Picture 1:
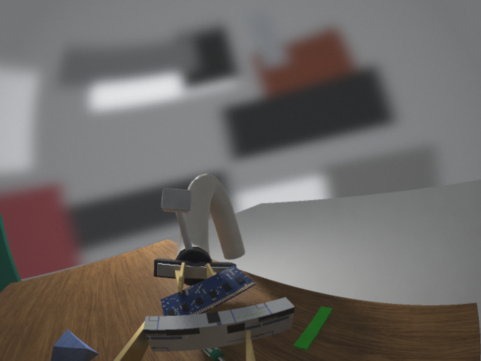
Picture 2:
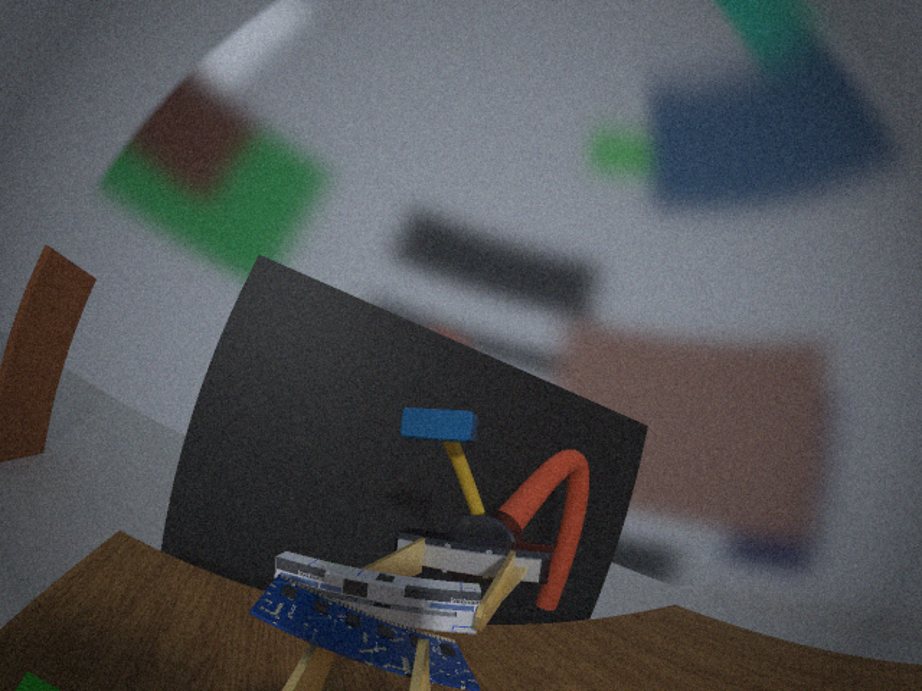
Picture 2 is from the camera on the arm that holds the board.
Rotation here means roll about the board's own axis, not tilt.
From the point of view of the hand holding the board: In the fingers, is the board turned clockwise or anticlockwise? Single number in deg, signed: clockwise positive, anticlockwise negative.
25
